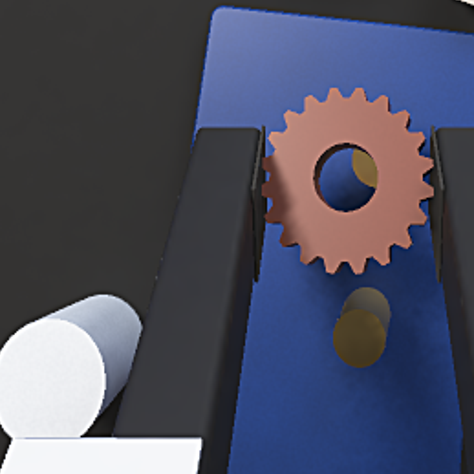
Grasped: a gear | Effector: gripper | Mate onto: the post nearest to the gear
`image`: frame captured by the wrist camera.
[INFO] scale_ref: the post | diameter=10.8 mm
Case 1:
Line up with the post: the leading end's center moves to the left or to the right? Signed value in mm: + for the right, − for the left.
4.1

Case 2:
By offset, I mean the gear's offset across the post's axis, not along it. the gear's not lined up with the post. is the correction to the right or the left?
to the right

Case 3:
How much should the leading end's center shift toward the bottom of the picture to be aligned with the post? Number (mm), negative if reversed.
-2.4

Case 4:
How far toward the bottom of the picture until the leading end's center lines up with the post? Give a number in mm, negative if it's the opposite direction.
-2.4

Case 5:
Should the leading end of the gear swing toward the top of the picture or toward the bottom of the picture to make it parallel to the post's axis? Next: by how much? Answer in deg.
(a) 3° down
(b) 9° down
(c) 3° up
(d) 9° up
d

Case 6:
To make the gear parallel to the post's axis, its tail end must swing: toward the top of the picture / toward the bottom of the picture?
down
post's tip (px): (377, 160)
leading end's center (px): (350, 180)
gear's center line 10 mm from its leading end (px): (345, 177)
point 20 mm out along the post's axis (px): (370, 168)
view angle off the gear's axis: 6°
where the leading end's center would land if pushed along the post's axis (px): (358, 172)
